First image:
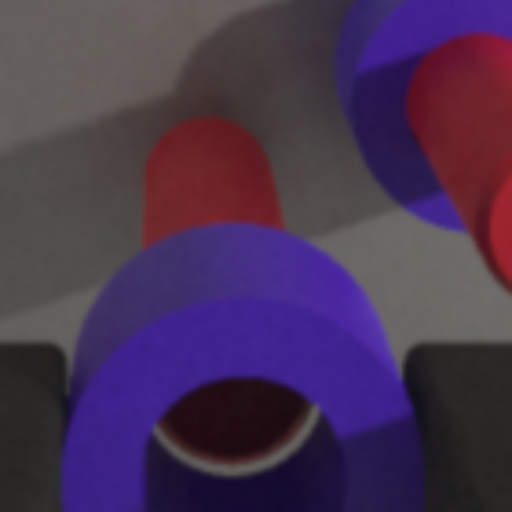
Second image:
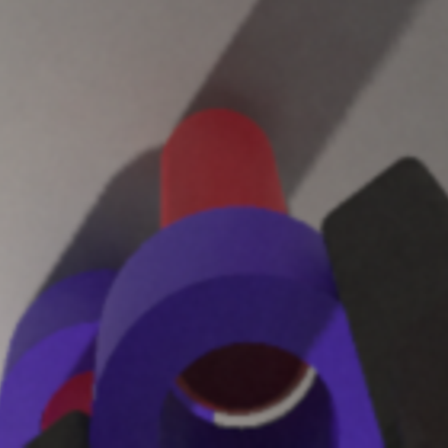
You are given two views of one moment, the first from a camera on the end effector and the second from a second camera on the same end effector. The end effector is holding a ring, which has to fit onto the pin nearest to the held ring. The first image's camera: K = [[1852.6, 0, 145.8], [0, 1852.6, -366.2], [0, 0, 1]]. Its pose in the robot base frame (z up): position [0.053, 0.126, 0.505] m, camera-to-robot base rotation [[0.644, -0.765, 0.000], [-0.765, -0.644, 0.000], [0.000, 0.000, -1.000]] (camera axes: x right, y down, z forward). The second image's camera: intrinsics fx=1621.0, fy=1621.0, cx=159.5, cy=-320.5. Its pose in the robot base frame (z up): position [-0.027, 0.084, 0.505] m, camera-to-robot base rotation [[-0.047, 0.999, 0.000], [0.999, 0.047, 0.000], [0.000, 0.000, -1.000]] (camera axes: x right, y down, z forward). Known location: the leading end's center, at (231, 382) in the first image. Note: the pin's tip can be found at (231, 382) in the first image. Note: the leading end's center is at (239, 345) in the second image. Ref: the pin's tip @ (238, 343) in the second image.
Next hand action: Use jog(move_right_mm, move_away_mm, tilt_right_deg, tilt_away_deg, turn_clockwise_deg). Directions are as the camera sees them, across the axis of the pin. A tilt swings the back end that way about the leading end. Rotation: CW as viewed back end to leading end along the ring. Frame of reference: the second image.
jog(0.0, -0.1, 0, 0, 0)
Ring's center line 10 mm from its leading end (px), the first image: (240, 452)
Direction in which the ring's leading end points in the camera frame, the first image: [0.00, 0.00, 1.00]
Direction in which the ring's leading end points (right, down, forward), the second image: [0.00, 0.00, 1.00]
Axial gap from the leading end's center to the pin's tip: 0 mm
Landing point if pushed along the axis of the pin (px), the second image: (239, 344)
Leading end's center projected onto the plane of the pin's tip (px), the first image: (231, 381)
